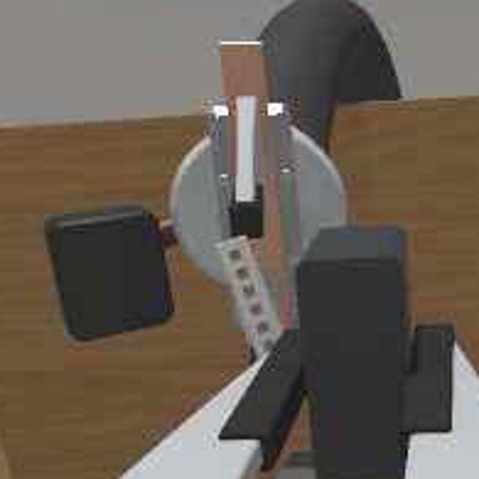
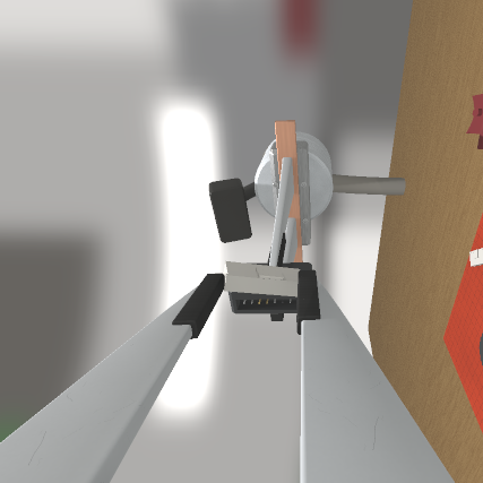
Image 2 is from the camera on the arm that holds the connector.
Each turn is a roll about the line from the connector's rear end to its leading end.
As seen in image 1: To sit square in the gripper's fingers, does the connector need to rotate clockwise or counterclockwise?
Clockwise
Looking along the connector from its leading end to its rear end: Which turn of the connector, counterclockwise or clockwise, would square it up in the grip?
Clockwise
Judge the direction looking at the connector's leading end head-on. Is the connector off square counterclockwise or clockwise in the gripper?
Counterclockwise
